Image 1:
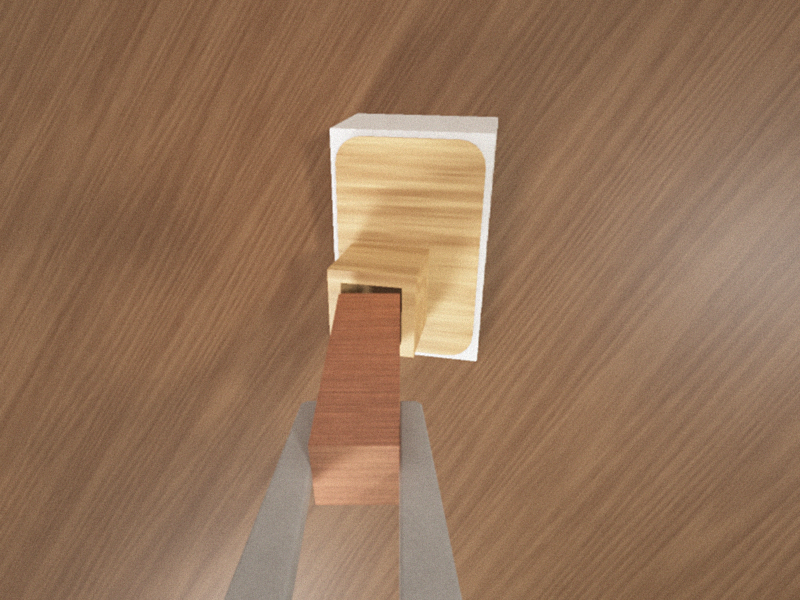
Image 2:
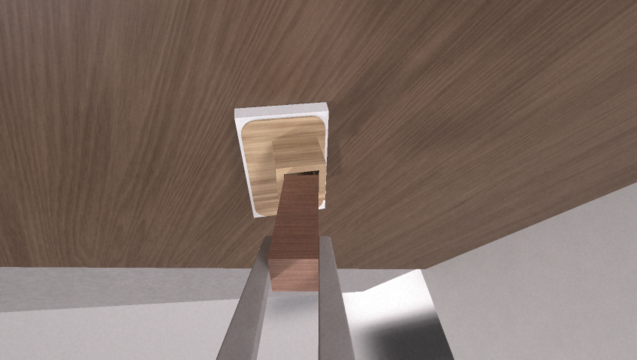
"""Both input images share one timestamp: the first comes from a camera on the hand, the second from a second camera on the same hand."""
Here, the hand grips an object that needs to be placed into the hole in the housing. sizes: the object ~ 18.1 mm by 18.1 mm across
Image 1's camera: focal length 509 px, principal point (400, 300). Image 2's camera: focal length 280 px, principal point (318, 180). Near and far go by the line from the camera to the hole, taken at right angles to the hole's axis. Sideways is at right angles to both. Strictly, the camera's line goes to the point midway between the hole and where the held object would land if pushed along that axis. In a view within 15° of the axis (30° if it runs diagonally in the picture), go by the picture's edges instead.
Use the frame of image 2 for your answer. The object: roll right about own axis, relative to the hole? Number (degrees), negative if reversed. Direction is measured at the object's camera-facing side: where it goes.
0

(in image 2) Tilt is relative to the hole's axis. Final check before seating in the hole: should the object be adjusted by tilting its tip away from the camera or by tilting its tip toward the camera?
It should be adjusted by tilting its tip 10° toward the camera.

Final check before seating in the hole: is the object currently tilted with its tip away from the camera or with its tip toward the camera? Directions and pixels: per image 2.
It is tilted with its tip 10° away from the camera.

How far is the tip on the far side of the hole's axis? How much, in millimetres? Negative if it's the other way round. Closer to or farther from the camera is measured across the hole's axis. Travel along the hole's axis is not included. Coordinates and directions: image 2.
-0.1

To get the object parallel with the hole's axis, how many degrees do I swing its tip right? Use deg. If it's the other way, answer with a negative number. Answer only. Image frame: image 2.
-10

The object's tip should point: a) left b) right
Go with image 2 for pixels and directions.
a
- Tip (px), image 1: (370, 318)
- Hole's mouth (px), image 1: (371, 314)
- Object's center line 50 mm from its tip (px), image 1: (358, 443)
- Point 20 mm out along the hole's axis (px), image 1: (353, 343)
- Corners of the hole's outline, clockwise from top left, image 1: (340, 282), (402, 288), (401, 344), (342, 338)
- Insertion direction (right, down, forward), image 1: [0.19, -0.39, 0.90]
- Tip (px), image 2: (302, 189)
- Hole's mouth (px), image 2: (302, 185)
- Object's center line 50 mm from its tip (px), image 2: (295, 257)
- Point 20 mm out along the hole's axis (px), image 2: (307, 210)
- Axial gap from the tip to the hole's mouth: 3.2 mm
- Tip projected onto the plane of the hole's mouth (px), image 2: (301, 185)
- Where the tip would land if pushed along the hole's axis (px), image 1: (372, 314)
